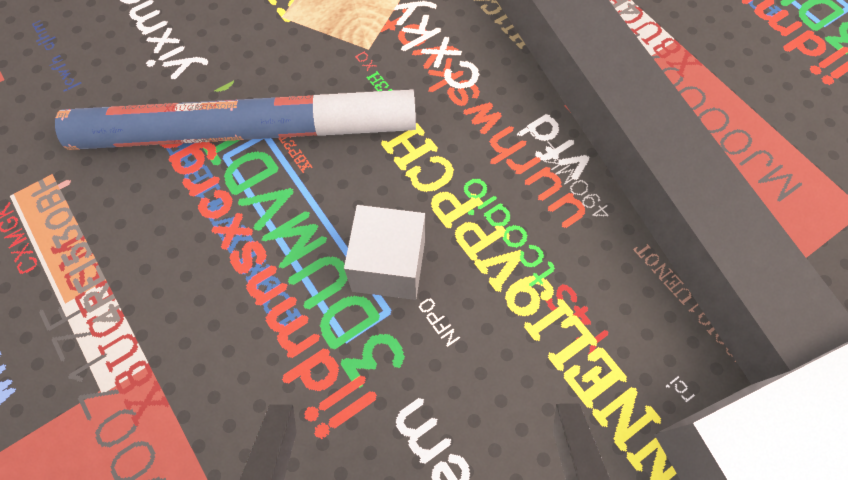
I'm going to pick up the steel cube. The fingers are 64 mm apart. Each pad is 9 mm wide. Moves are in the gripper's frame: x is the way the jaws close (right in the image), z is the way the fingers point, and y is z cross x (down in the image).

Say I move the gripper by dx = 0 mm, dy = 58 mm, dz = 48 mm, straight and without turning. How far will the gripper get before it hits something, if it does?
About 53 mm
